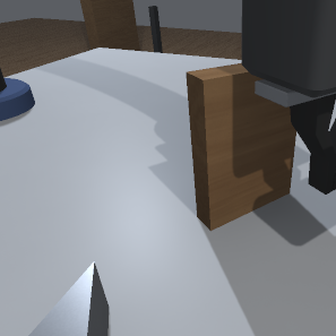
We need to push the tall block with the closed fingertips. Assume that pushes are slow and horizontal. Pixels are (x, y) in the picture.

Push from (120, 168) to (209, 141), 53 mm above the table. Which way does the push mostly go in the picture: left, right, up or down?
right

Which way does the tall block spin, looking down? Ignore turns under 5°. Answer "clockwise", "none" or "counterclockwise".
none
